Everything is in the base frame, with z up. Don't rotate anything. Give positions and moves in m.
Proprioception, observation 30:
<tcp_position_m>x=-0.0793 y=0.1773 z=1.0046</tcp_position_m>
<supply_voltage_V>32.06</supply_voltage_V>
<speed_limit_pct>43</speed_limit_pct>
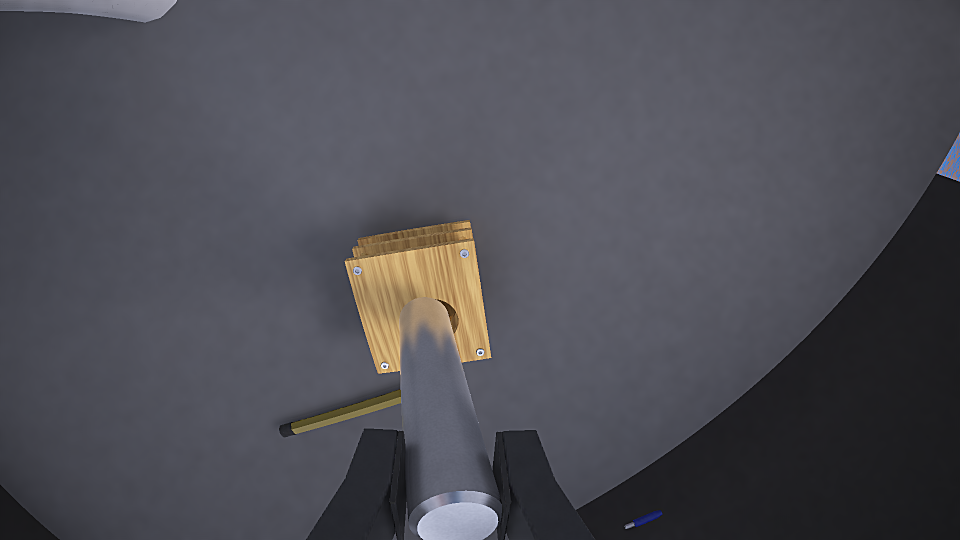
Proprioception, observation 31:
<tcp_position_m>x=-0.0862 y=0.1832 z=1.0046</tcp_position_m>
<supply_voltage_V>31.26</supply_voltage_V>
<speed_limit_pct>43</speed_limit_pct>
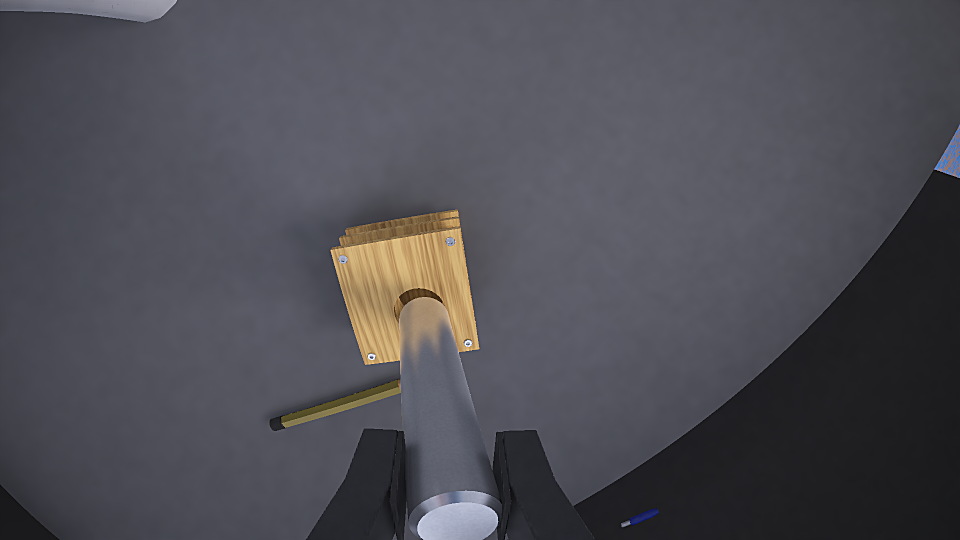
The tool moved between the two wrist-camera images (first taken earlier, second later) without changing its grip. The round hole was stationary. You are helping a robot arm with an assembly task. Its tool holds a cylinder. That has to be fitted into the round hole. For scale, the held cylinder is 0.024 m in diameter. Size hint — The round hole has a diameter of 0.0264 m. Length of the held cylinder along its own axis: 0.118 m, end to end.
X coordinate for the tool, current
-0.0862

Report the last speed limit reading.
43%

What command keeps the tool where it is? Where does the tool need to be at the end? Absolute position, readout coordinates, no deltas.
x=-0.0862 y=0.1832 z=1.0046
